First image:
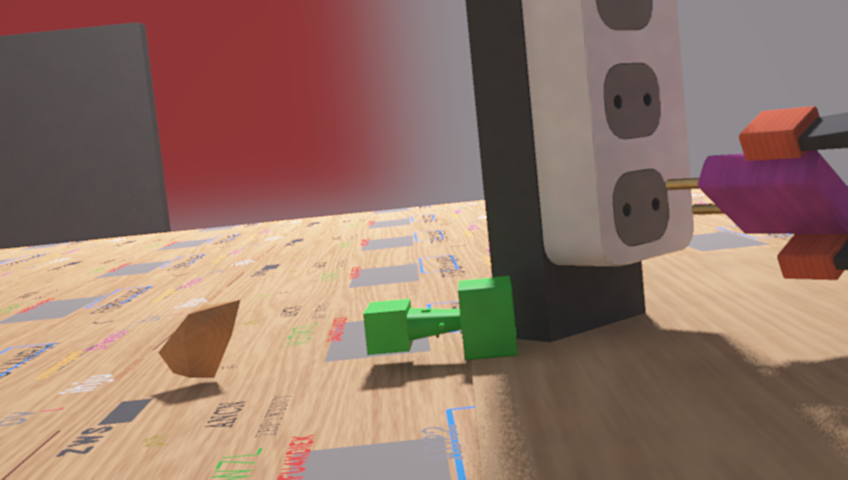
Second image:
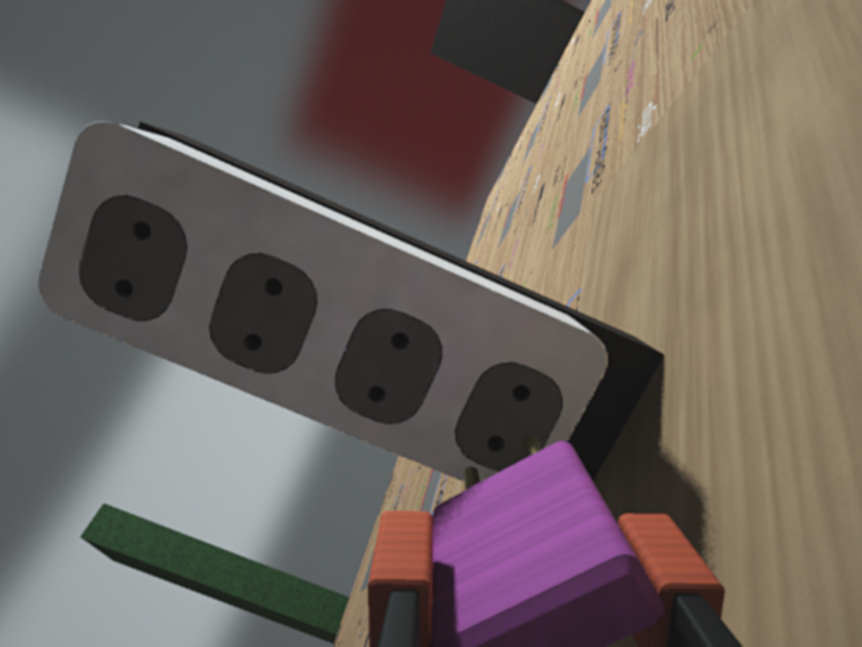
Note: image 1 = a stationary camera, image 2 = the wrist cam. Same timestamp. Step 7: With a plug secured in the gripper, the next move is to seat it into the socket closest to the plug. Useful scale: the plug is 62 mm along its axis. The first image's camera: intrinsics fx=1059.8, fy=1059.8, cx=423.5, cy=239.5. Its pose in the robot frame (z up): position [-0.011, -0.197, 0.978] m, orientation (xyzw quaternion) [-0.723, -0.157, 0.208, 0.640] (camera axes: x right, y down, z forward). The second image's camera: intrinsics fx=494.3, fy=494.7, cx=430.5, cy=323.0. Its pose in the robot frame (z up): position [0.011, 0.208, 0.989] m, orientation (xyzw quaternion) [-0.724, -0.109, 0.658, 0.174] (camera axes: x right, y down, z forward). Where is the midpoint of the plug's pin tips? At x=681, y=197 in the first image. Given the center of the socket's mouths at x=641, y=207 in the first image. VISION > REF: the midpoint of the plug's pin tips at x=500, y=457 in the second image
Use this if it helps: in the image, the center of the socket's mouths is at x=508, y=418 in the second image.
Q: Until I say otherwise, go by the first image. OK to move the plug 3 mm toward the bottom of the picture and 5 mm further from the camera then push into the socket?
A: Not yet. Turn the plug 36 degrees anticlockwise, as seen from its back end. Then make that move, and guide it straight in.
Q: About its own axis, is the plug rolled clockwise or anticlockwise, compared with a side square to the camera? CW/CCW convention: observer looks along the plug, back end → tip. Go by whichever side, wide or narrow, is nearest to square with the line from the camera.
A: clockwise
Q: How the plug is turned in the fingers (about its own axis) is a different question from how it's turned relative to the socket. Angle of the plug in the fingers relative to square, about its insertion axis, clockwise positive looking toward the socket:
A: -31°
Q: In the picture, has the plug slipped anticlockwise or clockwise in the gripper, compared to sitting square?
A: anticlockwise
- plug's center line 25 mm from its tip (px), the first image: x=740, y=195
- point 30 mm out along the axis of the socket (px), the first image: x=707, y=205
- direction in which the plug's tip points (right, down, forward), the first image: [-0.67, 0.00, 0.74]
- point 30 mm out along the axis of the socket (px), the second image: x=524, y=464
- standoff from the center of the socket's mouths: 21 mm
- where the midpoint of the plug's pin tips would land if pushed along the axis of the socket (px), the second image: x=492, y=425
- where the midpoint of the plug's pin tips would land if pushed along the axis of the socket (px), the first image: x=634, y=198
